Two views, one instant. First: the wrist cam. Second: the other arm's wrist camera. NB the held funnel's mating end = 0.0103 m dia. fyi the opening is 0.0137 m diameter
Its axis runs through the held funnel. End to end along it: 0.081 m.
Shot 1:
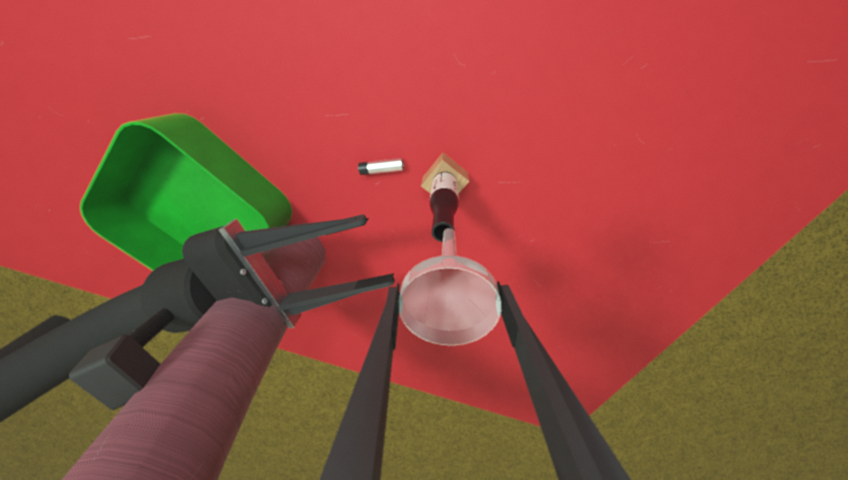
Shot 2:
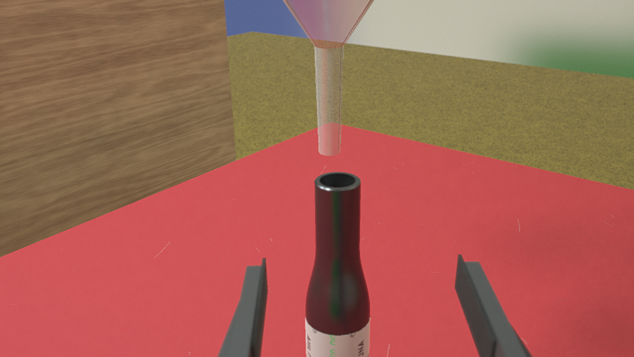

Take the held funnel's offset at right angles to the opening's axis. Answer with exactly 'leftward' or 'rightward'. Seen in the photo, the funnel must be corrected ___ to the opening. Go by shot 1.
leftward
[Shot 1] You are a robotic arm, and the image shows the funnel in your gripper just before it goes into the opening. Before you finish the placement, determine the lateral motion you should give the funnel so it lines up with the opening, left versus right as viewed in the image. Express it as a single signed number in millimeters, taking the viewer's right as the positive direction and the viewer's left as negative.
-4.8 mm
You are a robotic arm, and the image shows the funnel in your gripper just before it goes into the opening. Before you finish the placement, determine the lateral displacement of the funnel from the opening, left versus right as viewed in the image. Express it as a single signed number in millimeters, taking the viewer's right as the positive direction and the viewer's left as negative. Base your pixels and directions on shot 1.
+4.8 mm
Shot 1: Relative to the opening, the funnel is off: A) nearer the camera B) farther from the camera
A
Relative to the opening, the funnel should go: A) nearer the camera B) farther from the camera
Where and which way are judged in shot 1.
B
